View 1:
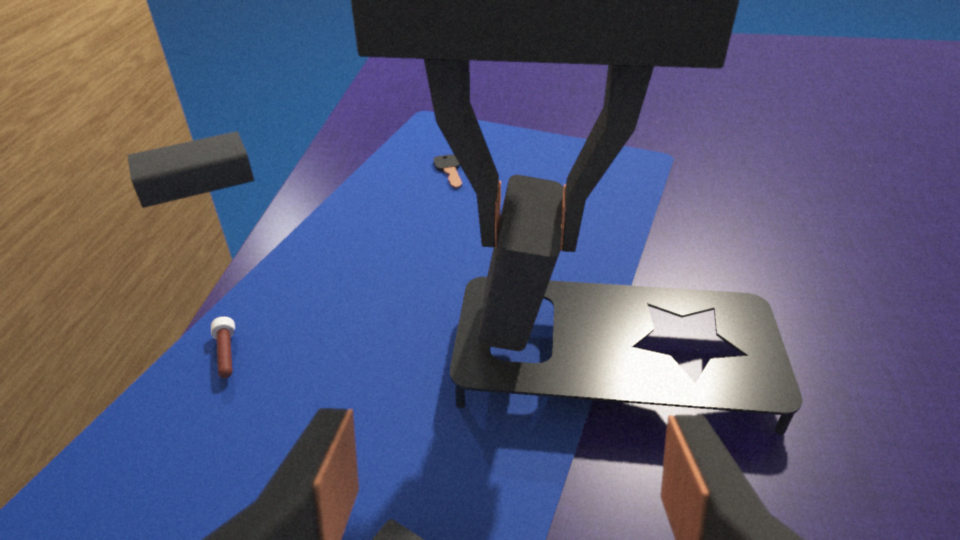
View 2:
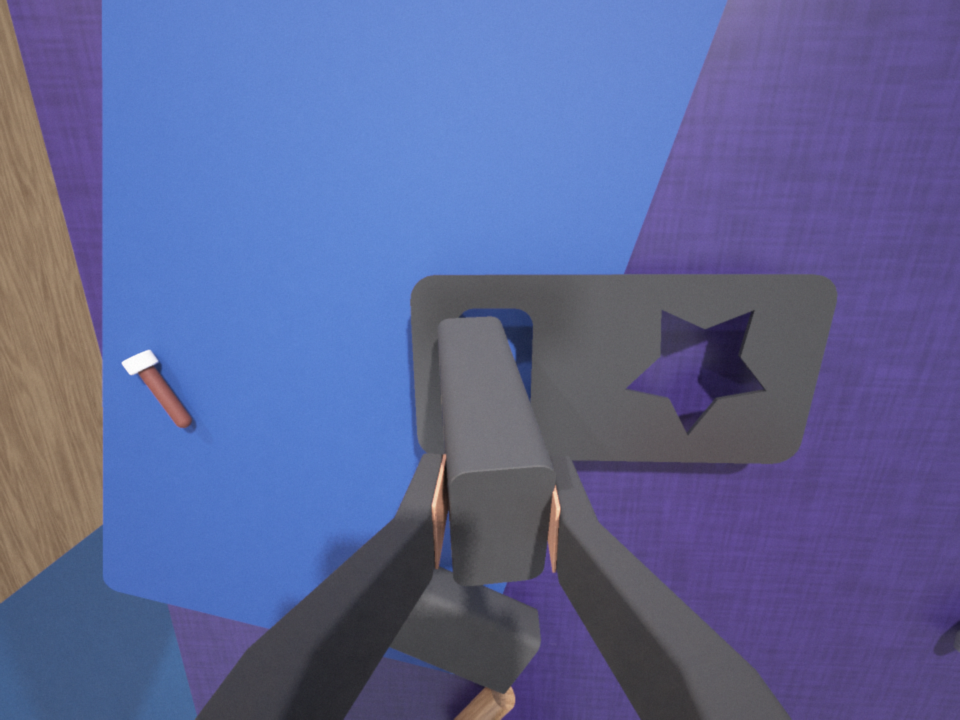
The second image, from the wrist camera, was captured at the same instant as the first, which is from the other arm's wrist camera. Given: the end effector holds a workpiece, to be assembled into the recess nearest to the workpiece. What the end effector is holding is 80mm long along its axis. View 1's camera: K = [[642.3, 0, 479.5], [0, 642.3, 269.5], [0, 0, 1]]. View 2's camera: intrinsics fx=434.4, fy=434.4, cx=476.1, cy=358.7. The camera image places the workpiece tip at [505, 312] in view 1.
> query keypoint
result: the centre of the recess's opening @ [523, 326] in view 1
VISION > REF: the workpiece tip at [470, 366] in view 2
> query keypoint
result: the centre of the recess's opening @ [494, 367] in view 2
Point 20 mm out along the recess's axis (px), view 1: [524, 298]
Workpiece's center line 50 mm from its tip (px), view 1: [521, 255]
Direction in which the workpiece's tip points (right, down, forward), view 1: [-0.12, 0.58, 0.80]
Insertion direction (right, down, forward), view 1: [0.01, 0.77, 0.64]
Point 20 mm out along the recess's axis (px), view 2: [493, 384]
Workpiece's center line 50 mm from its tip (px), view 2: [486, 450]
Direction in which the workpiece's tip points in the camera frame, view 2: [-0.11, -0.51, 0.85]
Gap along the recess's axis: 6.5 mm
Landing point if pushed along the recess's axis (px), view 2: [471, 361]
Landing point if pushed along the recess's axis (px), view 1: [505, 321]
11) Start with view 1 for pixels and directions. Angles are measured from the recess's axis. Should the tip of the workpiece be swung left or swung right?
It should be swung right.
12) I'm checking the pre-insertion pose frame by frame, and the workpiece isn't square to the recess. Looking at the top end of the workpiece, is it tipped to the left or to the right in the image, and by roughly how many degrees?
To the right, about 8°
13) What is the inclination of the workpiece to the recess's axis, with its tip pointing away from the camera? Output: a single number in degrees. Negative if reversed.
+14
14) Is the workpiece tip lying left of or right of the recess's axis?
Left
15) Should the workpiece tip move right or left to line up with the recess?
Right
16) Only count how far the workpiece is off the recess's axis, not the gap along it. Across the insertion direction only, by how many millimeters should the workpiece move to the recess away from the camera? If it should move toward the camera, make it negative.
-3.1 mm
